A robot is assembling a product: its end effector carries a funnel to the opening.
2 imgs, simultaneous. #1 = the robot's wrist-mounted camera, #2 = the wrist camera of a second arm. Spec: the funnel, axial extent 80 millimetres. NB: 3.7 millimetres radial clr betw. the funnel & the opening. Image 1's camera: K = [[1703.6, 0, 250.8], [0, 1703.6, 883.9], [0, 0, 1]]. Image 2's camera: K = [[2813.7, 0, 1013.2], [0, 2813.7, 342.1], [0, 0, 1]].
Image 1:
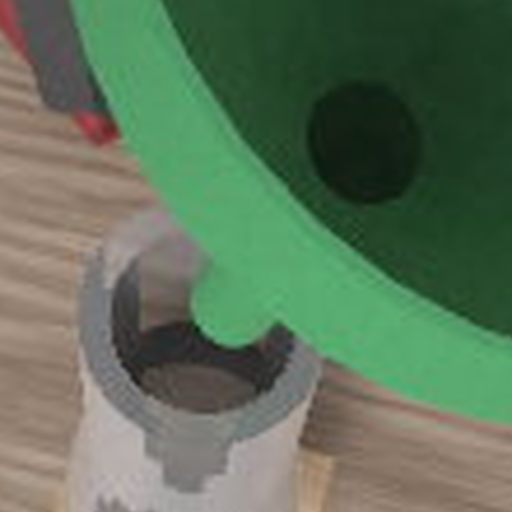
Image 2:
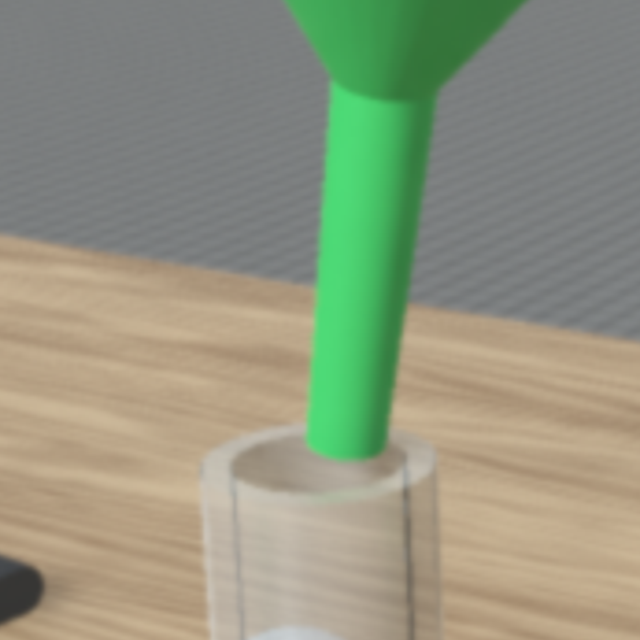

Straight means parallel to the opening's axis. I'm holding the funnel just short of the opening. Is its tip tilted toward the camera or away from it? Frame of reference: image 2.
Away from the camera.
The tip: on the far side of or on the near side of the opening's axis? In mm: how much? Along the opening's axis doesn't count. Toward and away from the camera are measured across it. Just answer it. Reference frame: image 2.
0 mm
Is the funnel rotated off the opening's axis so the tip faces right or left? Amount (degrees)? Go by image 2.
Left, 7.7°
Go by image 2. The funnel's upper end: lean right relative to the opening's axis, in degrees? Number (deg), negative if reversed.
7.7
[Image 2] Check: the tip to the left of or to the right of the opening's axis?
Right
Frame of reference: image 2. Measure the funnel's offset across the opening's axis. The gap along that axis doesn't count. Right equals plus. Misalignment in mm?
3 mm
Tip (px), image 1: (232, 302)
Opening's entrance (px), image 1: (204, 321)
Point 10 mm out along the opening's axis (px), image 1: (209, 279)
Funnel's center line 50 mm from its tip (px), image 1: (419, 77)
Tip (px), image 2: (346, 441)
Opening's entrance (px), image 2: (319, 461)
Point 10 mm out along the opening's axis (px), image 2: (314, 368)
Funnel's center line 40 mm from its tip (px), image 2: (387, 72)
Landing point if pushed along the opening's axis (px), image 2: (347, 460)
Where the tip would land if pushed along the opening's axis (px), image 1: (231, 309)
